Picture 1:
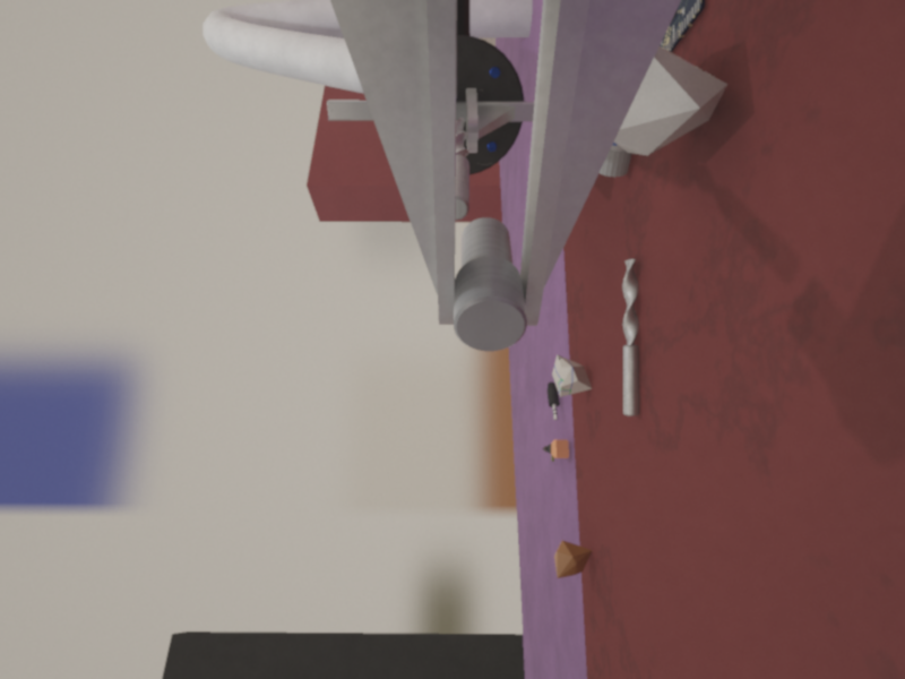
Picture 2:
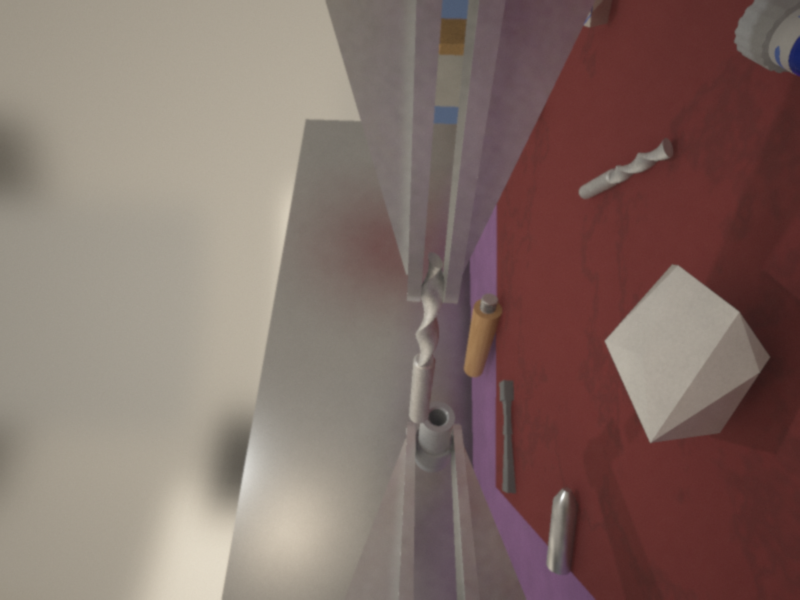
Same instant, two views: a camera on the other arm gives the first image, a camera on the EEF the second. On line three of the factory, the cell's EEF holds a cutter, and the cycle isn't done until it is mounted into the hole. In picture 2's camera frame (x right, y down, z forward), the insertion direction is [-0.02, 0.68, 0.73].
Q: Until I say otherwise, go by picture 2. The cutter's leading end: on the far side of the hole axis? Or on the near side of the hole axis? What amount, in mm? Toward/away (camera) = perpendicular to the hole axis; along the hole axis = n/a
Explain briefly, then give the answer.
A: Picture 2: leading end at [418, 416], hole at [437, 416]
Picture 1: leading end at [456, 209], hole at [485, 239]
Let g be the gap along the axis, d the offset away from picture 2's camera, and s the offset to the right in picture 2
s ≈ -7.3 mm
In picture 2 it looks -1.3 mm out along the axis: 0.48 g + 0.87 d + 0.04 s = -1.3
In picture 1 it looks 8.7 mm out along the axis: 0.53 g - 0.85 d + 0.03 s = 8.7
Solving: g = 7.9 mm, d = -5.5 mm
Answer: 5.5 mm to the near side
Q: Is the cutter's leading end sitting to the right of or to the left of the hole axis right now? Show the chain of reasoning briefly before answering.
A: Leading end at [418, 416], hole at [437, 416]
Gap along the axis ≈ 7.9 mm
Pushed straight in, it lands at [417, 426]
Its miss has a component of 18.9 px left
Scale that way ≈ 2.59 px/mm
Offset = 18.9 / 2.59 = 7.3 mm
Answer: Left
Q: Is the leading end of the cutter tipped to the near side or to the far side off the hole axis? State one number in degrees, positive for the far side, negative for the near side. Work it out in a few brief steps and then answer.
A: If it were straight, the cutter would be seen about 29° from end-on
It's seen about 32° from end-on
Its tail end leans 32 - 29 = 3° to the far side, so its leading end points to the near side
Answer: -3
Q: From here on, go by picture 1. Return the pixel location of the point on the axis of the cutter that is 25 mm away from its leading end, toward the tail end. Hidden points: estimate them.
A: [457, 174]
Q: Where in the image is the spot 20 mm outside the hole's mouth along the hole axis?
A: [483, 203]
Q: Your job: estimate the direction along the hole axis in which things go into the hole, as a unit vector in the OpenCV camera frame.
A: [-0.02, 0.69, -0.73]
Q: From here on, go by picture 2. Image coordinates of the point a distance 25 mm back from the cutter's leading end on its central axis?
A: [423, 374]
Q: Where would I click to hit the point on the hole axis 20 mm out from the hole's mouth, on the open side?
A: [442, 389]
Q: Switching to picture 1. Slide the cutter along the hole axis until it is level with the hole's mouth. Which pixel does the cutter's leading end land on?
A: [456, 224]
